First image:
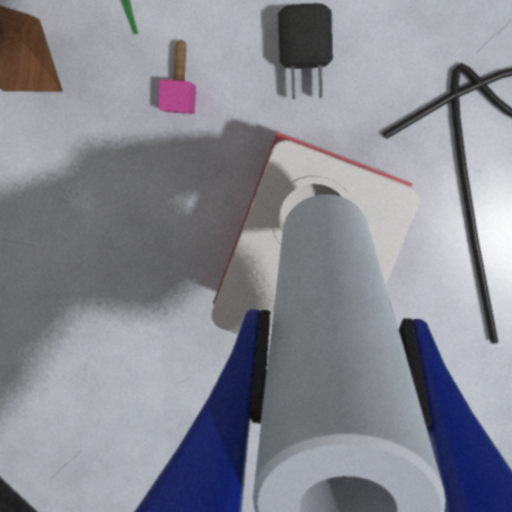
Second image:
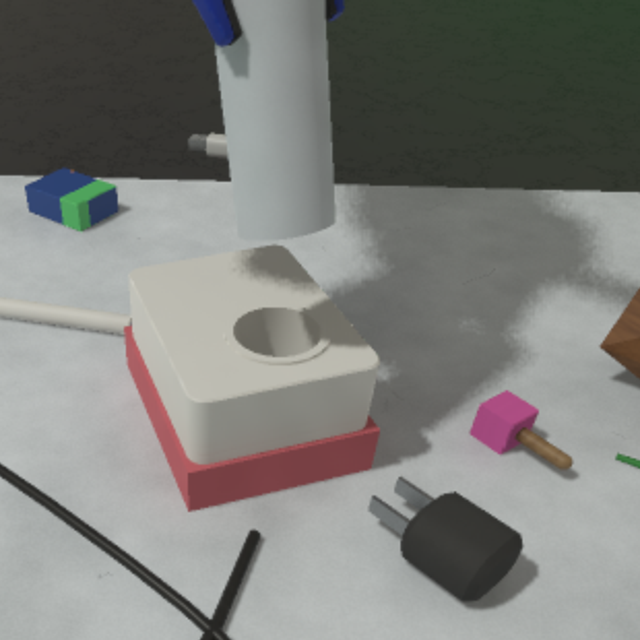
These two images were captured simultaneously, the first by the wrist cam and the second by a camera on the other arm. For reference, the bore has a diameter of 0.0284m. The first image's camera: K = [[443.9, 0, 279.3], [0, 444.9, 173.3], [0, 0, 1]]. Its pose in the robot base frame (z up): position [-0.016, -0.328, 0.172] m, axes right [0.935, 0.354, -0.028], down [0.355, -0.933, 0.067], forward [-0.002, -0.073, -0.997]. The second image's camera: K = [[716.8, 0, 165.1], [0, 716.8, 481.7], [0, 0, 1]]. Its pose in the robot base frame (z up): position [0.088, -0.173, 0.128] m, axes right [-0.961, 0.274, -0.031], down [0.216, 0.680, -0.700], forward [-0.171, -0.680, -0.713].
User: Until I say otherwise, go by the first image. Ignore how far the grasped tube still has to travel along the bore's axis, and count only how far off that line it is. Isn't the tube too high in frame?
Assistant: Yes

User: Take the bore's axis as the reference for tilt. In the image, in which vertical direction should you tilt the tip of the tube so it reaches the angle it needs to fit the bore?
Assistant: Down

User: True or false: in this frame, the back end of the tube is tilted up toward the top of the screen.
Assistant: False
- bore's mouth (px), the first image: (314, 219)
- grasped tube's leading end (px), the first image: (325, 234)
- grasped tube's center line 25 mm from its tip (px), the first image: (329, 279)
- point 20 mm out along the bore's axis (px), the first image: (317, 228)
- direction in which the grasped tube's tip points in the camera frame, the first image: [0.06, -0.35, 0.94]
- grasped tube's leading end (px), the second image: (285, 226)
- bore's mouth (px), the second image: (277, 331)
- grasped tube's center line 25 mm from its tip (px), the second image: (277, 130)
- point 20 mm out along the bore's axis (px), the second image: (282, 274)
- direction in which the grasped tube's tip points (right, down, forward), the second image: [0.17, 0.84, 0.51]
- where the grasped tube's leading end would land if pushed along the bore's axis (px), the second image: (275, 334)
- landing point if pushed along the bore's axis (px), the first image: (318, 215)
